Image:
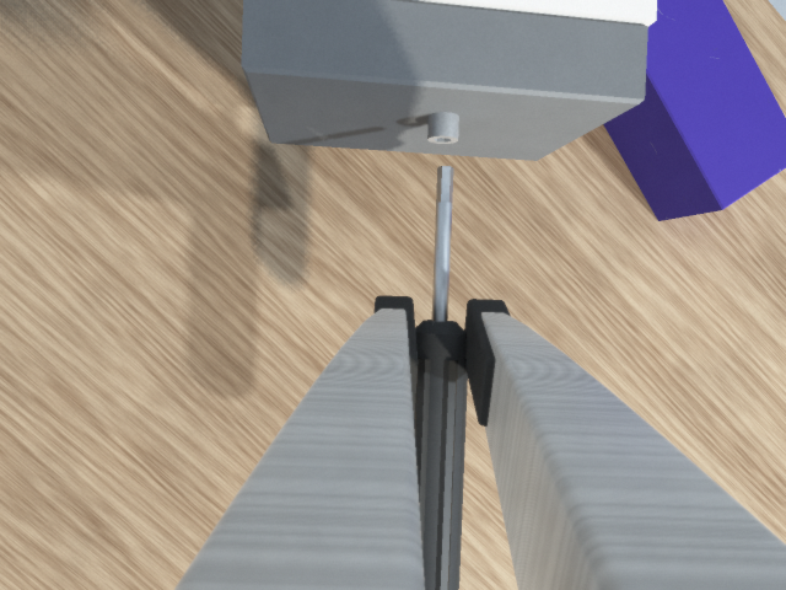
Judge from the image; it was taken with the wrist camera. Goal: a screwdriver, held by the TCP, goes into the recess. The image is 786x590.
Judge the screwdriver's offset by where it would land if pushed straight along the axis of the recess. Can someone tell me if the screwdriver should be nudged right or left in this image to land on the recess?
It should be nudged left.
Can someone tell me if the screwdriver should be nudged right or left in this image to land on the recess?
It should be nudged left.
